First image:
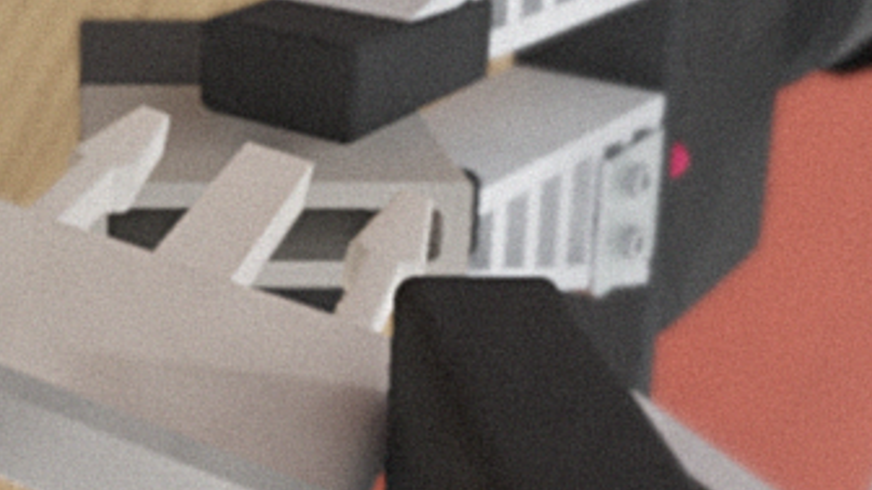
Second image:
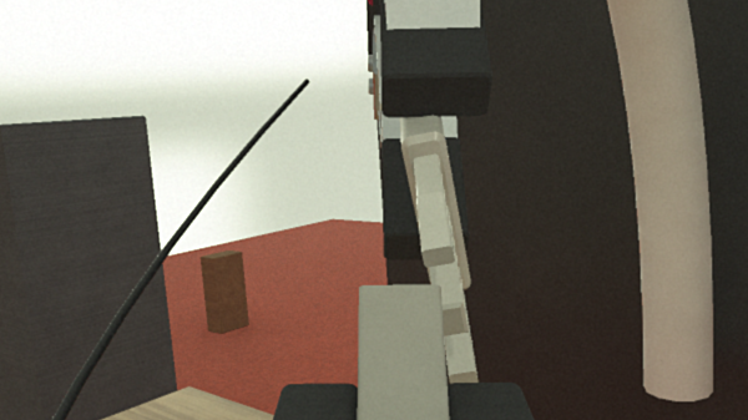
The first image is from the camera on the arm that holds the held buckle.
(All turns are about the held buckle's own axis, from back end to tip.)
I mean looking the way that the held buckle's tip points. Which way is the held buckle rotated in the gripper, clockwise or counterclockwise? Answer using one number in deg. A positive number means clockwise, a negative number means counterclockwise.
11
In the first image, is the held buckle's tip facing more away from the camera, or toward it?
Away
